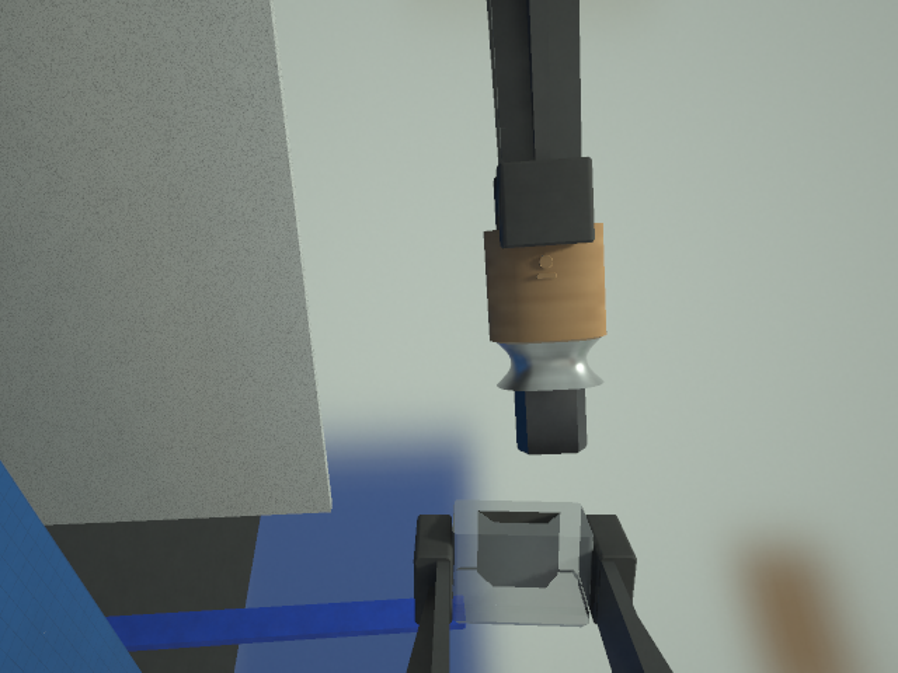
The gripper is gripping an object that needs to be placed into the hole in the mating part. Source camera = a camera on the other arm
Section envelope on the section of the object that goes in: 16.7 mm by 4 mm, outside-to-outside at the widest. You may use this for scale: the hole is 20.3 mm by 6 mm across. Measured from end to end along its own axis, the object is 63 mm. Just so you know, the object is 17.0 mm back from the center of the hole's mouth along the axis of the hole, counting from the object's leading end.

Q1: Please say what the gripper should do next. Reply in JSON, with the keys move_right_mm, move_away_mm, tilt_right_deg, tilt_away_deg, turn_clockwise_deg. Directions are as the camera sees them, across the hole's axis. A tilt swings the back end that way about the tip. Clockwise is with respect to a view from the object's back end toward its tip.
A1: {"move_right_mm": -7.3, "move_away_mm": -0.5, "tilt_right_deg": 4, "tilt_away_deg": -2, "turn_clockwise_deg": -2}
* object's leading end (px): [552, 451]
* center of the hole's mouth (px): [519, 517]
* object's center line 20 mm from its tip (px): [549, 368]
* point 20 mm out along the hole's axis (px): [522, 438]
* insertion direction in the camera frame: [-0.01, 0.99, 0.17]
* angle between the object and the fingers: 0°
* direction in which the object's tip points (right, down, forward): [0.07, 0.99, 0.13]
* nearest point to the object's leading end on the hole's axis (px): [521, 450]
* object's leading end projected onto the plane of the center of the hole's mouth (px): [550, 518]
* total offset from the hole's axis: 7.3 mm
